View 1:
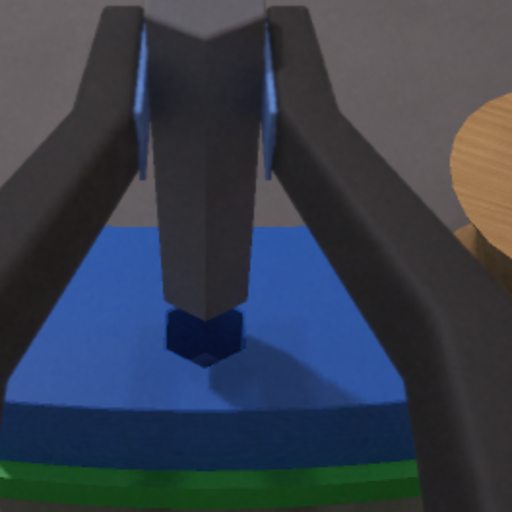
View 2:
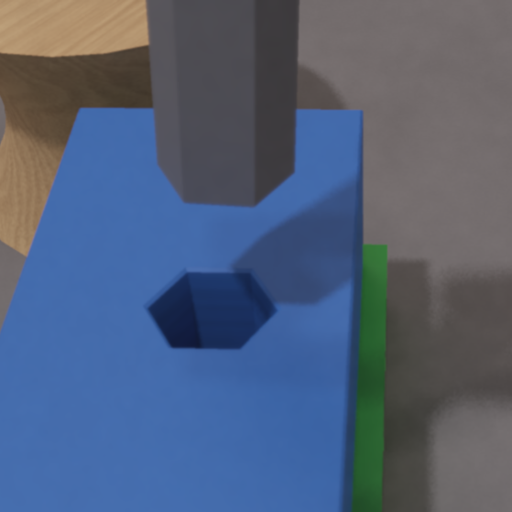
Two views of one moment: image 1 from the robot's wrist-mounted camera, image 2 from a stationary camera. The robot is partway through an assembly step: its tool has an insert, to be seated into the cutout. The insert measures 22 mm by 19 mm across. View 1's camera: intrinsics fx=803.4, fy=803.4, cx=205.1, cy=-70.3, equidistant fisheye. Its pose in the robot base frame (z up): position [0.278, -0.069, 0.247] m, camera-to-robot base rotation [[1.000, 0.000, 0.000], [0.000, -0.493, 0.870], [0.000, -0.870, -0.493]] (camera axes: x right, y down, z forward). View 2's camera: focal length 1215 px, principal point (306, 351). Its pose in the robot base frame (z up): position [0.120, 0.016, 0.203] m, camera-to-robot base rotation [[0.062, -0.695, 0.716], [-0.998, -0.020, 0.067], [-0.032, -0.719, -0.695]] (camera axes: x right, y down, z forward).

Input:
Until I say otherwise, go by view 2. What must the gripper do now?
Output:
Swing the insert's top 3° left, pivoting on its tip. Move the insert 4.7 mm left and 0.7 mm farther from the camera. Then push it straight in.
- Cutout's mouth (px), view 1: (205, 329)
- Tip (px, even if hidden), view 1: (205, 282)
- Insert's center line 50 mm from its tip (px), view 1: (205, 143)
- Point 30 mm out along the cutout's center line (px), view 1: (205, 264)
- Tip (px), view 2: (225, 170)
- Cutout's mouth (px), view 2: (212, 306)
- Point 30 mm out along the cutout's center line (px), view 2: (195, 166)
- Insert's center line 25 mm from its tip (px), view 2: (222, 29)
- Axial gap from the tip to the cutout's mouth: 29.1 mm
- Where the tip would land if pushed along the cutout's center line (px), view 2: (238, 306)
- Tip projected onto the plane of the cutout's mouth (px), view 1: (205, 344)
